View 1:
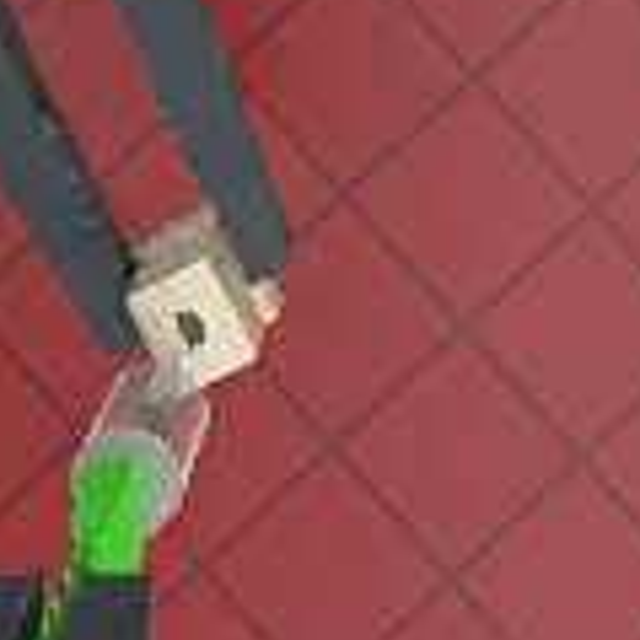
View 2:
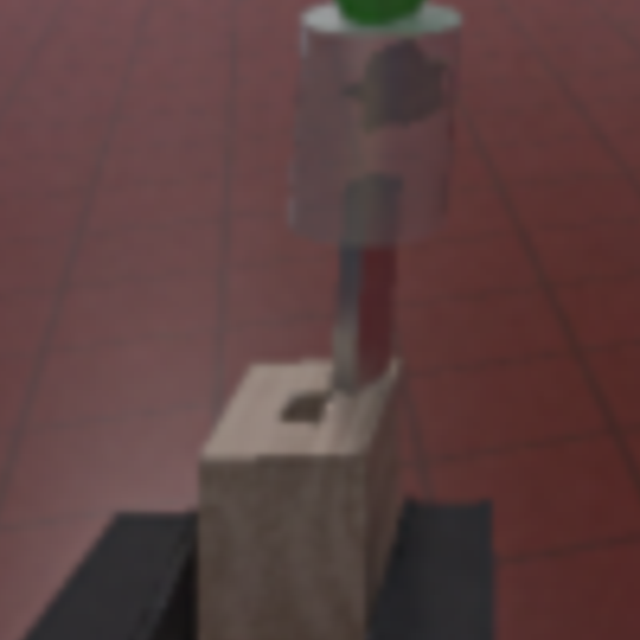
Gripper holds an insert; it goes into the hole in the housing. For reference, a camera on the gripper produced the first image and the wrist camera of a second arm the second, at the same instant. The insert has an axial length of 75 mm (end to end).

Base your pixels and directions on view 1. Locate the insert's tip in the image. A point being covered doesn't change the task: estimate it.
(177, 361)

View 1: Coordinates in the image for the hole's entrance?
(190, 328)

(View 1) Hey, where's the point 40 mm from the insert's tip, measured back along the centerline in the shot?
(106, 532)

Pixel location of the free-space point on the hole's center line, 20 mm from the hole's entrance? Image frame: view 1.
(169, 393)

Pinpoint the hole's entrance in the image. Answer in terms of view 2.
(305, 406)

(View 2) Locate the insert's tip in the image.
(357, 382)

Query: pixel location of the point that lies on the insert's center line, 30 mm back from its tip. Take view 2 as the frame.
(382, 21)

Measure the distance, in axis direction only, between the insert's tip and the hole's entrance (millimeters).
0.3 mm

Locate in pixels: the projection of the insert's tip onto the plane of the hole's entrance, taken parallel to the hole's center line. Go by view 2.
(357, 386)

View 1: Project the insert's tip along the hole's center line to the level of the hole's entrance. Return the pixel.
(178, 360)

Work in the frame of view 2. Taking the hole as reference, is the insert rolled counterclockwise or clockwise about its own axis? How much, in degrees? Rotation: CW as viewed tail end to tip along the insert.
Can't tell exactly from this view: probably between 38.0° clockwise and 5.0° clockwise. I'd look again from closer, or from another side.

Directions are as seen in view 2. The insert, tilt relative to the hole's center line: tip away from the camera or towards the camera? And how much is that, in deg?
0.0°

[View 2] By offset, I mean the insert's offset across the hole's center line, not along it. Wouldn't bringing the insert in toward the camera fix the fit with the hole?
Yes

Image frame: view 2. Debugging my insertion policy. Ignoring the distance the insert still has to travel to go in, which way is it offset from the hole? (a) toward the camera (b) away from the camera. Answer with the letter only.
b

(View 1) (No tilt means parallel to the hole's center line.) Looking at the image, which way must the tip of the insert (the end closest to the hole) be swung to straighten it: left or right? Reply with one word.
left

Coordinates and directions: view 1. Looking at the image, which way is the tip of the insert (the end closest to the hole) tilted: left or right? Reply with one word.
right
